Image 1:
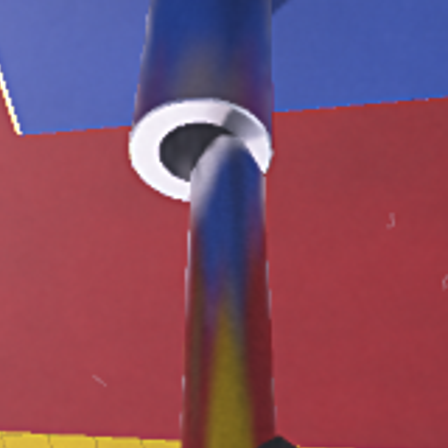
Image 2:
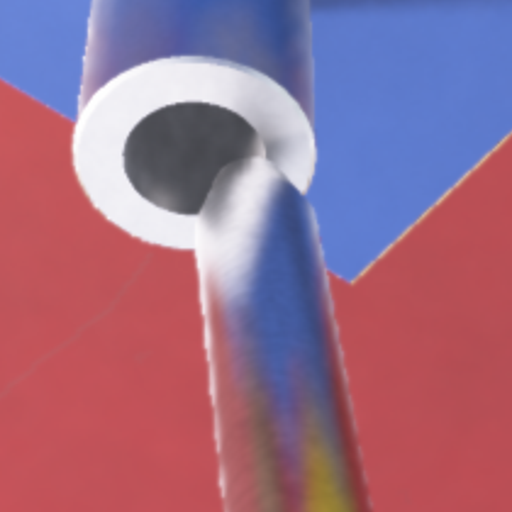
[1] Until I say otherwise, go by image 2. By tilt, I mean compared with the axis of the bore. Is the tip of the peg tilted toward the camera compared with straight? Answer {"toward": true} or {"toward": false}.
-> {"toward": false}
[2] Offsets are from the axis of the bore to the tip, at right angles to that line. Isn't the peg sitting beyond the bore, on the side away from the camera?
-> Yes
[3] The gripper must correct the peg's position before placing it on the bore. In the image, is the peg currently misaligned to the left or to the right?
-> To the right
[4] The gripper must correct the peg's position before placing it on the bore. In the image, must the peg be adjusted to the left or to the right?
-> To the left
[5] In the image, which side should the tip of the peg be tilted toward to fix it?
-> Right
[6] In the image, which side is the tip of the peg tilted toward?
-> Left
